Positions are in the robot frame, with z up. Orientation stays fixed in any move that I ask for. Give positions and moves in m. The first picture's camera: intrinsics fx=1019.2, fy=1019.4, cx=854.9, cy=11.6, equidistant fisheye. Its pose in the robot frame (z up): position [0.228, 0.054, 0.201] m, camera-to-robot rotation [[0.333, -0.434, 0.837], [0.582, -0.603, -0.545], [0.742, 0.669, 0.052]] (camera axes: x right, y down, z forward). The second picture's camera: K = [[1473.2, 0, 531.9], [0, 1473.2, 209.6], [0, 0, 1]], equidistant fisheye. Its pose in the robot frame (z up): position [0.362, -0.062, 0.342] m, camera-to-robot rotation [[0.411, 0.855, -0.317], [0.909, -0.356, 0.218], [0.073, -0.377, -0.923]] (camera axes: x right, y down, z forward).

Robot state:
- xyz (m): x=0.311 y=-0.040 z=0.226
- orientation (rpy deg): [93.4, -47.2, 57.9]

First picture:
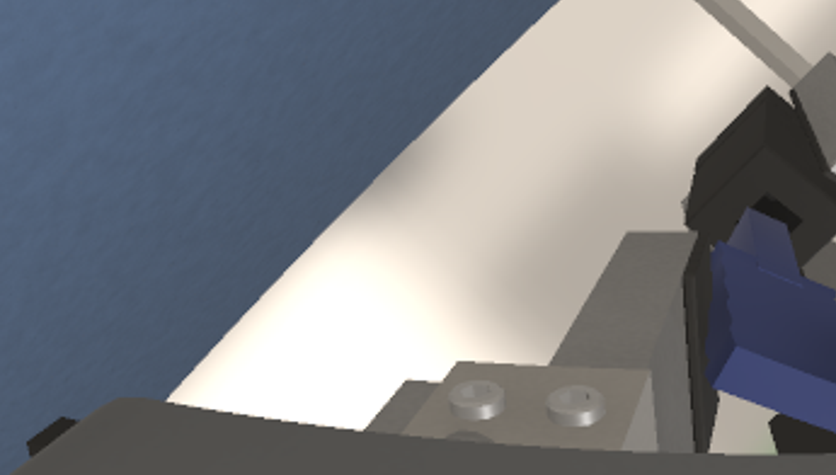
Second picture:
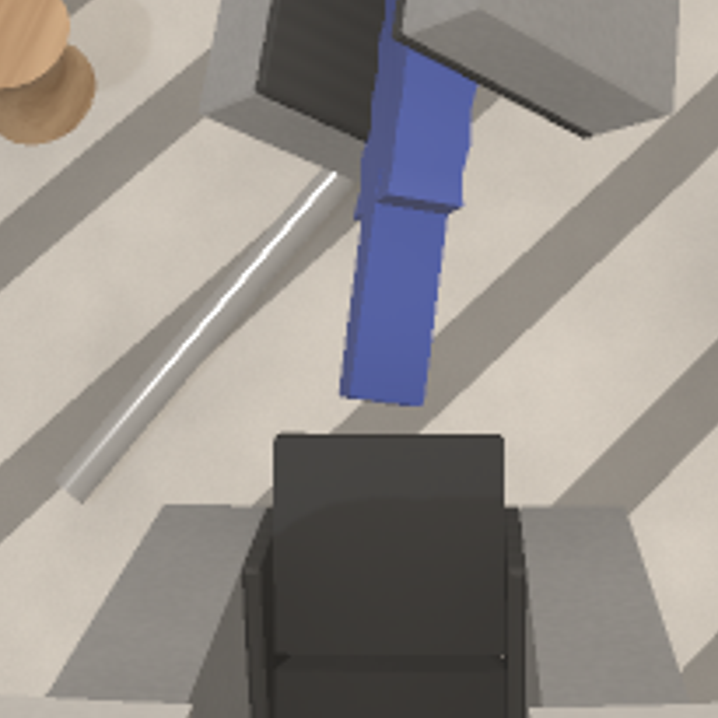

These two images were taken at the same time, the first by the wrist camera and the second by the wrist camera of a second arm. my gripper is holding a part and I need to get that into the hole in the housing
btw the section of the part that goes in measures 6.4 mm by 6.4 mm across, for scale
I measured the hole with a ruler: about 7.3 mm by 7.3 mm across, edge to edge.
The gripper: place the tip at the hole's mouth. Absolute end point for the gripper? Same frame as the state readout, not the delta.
x=0.315 y=-0.040 z=0.227
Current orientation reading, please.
[93.4, -47.2, 57.9]
